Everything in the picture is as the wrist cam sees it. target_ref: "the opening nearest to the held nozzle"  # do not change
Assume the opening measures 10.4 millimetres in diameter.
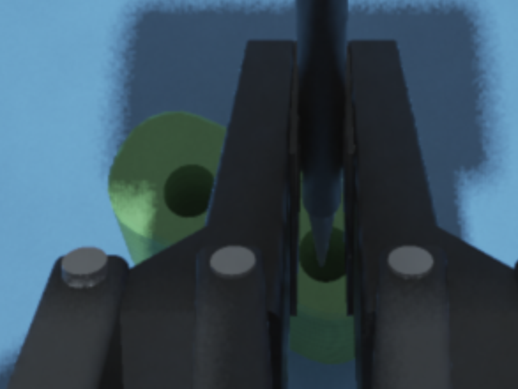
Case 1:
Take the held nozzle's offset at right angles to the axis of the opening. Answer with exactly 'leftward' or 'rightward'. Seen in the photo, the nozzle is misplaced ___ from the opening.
leftward
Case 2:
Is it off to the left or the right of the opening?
left
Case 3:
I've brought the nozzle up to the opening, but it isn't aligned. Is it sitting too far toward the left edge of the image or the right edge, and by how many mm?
The left edge, 0.8 mm
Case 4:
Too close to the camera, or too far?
Too close.
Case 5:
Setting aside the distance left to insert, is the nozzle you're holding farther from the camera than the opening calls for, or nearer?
Nearer
